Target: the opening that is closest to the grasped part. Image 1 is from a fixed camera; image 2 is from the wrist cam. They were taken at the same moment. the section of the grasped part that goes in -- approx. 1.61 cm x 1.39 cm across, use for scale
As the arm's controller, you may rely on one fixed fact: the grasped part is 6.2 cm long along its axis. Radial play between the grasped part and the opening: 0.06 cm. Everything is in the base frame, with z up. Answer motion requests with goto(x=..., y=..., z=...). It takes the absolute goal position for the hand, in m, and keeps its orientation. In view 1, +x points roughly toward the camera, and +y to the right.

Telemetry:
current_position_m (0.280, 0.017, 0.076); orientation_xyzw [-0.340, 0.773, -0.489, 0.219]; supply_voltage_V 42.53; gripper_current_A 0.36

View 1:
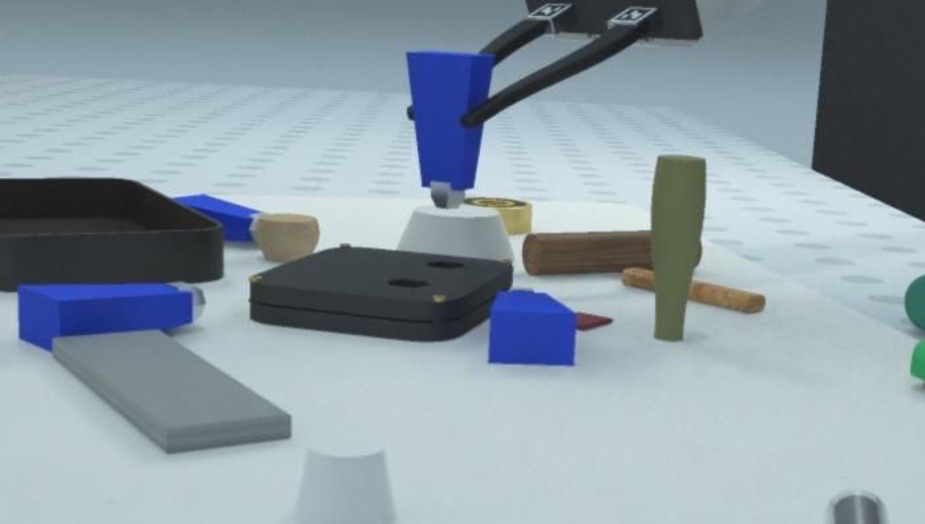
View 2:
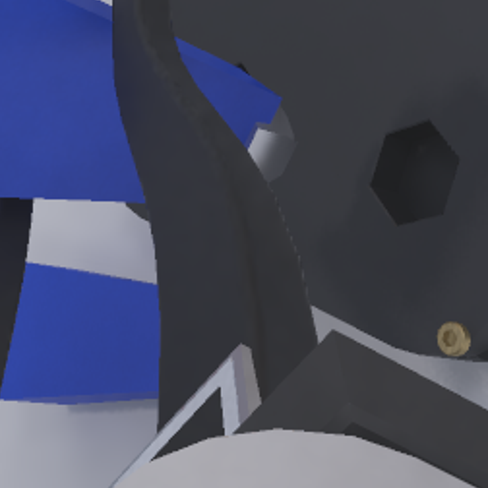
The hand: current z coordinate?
0.076
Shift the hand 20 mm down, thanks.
goto(x=0.280, y=0.017, z=0.056)
